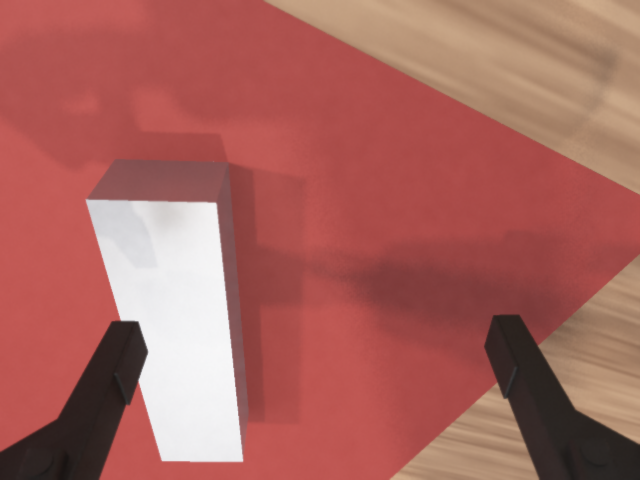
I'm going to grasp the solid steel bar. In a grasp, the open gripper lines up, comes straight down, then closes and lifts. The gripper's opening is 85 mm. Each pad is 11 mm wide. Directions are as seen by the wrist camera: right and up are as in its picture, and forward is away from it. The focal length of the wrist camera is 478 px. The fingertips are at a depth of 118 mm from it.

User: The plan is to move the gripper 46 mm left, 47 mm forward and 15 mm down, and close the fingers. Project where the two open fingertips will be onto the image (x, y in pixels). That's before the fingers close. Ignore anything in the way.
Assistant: (61, 351) and (308, 347)

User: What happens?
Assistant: It's held firmly, and lifts cleanly.
